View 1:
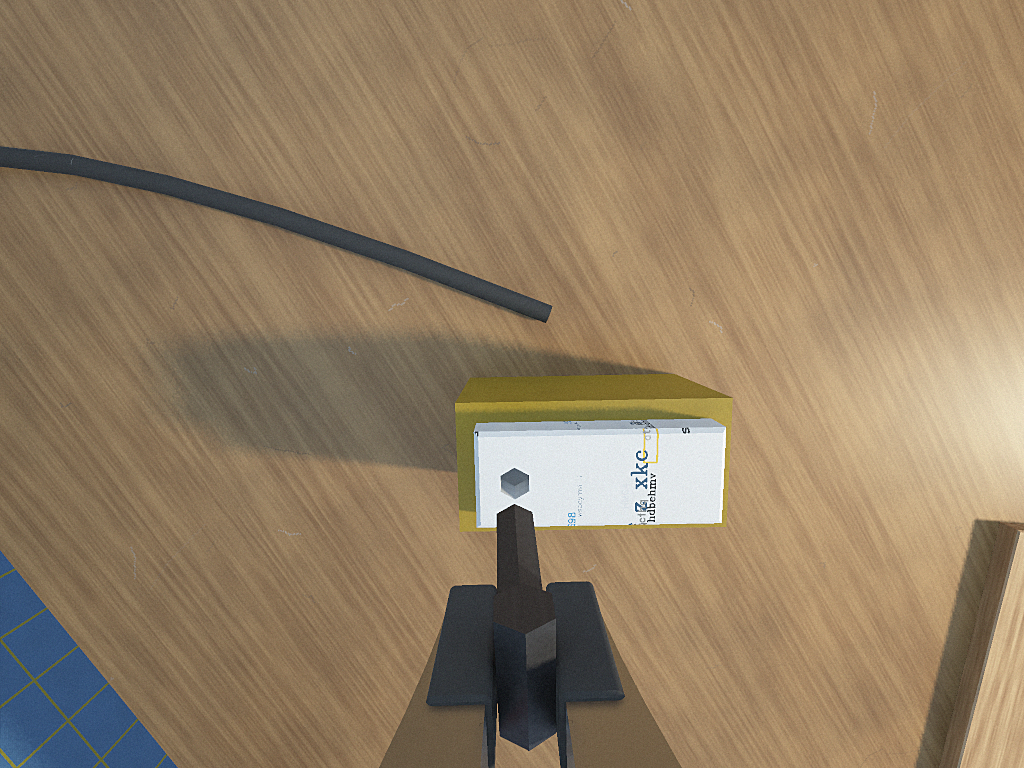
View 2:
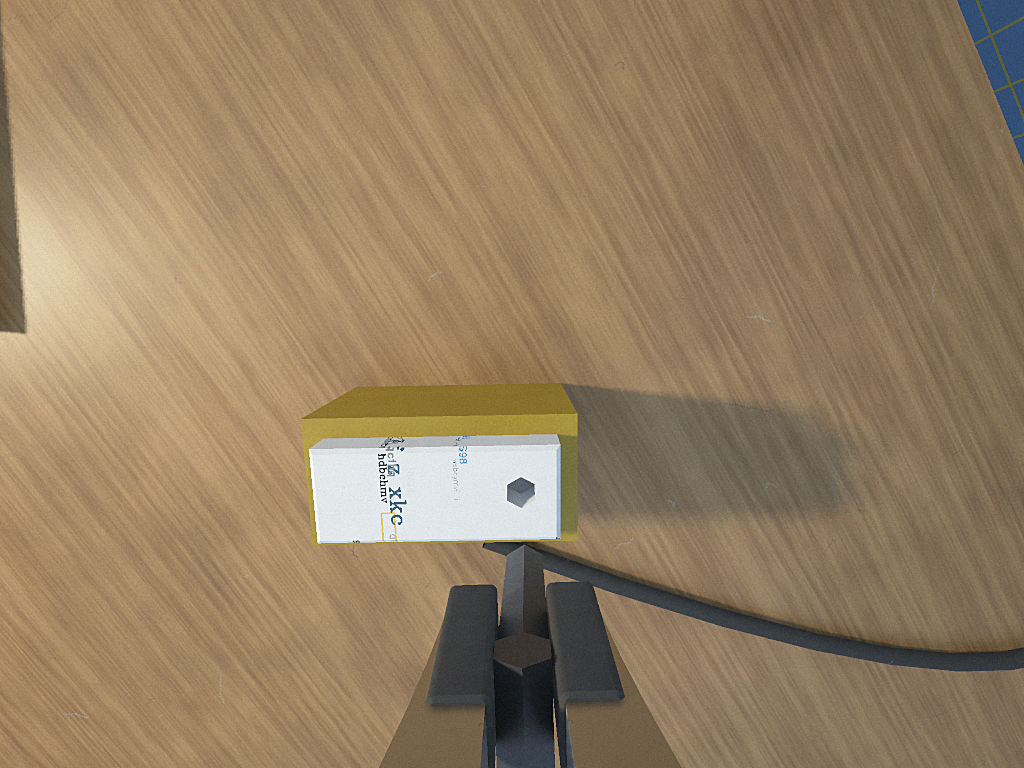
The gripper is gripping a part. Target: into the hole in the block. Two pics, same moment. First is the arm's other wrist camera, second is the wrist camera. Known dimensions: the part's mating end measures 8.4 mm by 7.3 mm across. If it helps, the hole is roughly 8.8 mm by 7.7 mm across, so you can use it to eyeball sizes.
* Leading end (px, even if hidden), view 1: x=514, y=520
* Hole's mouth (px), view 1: x=514, y=483
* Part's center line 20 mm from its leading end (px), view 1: x=519, y=588
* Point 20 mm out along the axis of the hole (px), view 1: x=515, y=514
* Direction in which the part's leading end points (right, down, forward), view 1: [-0.03, -0.30, 0.95]
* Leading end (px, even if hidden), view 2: x=524, y=563
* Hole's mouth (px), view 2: x=521, y=492
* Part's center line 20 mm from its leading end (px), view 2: x=524, y=609
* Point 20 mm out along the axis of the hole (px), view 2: x=522, y=526
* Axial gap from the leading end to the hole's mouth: 30.2 mm
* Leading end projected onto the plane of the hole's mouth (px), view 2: x=521, y=504
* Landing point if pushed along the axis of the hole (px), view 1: x=514, y=471
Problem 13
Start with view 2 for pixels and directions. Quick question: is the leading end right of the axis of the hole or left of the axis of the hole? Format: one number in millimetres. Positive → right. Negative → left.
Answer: 0.0
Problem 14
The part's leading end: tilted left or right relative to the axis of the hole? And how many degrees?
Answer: 1° right
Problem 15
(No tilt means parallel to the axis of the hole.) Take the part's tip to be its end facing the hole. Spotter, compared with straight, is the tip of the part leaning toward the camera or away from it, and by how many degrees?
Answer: Away from the camera, 9°
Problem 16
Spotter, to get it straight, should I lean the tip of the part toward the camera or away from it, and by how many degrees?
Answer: Toward the camera, 9°
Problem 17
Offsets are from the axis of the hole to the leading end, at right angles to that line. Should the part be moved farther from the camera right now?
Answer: No
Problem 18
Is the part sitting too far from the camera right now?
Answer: Yes
